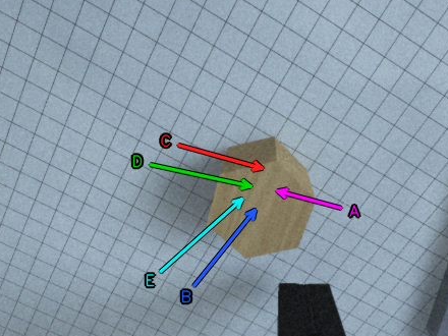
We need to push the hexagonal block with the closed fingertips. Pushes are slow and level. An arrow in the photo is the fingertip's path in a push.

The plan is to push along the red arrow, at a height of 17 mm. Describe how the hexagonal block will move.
It slides, and turns clockwise by about 35° (seen from above).
